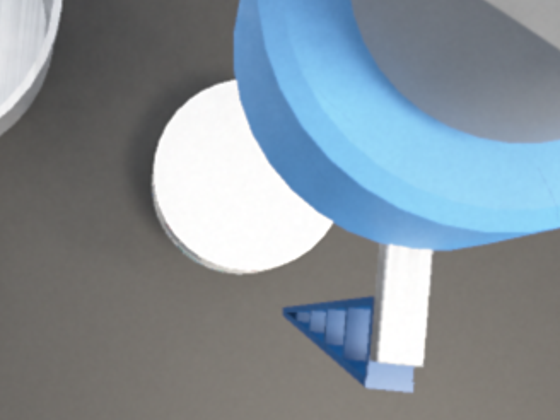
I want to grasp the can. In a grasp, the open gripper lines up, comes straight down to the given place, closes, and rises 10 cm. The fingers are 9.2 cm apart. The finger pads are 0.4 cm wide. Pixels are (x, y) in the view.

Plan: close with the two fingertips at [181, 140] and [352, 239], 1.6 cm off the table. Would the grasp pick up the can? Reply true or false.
false
